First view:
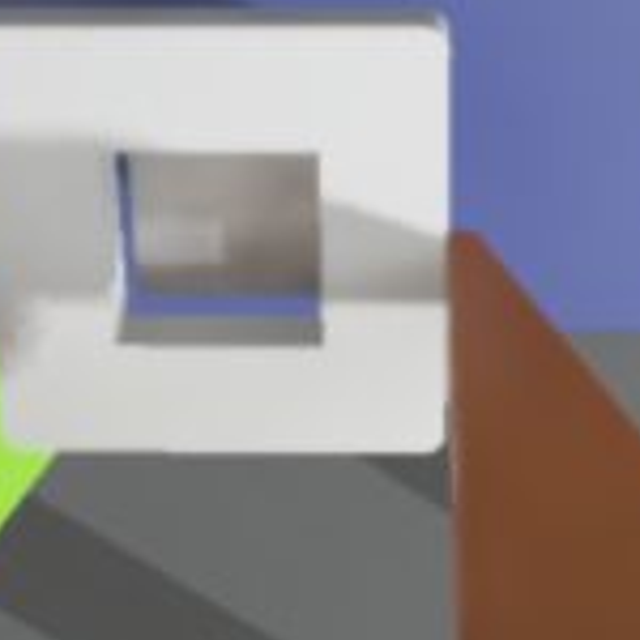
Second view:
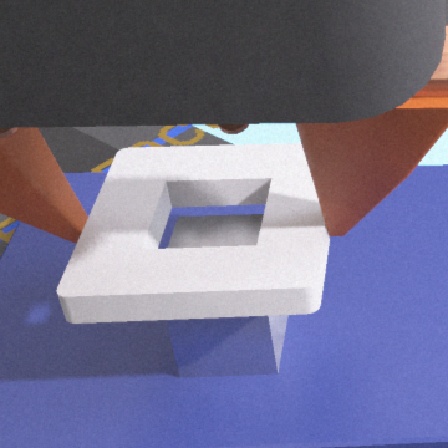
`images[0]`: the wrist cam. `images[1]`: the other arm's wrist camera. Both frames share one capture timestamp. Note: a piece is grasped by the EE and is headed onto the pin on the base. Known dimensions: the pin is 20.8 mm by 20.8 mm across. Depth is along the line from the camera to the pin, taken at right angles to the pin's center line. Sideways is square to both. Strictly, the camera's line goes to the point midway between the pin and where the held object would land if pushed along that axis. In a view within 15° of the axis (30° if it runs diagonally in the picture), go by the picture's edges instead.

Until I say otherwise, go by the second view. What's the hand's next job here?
It's lined up and straight, so push it straight on.
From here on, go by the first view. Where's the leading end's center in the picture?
(222, 222)
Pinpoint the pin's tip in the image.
(227, 209)
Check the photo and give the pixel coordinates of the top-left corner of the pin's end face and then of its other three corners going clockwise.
(125, 119), (321, 119), (325, 295), (138, 295)
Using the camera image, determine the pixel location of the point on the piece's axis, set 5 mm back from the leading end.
(216, 242)
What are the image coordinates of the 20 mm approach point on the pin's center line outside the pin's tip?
(202, 292)
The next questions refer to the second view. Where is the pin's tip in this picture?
(218, 246)
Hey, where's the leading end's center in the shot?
(215, 238)
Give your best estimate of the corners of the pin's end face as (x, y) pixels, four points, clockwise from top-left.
(178, 216), (275, 213), (261, 277), (156, 281)
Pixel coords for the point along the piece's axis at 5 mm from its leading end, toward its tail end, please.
(211, 220)
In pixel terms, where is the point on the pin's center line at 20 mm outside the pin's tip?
(203, 170)
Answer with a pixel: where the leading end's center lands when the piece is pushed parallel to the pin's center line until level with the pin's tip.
(216, 247)
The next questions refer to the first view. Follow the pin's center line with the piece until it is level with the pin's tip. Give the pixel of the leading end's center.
(225, 213)
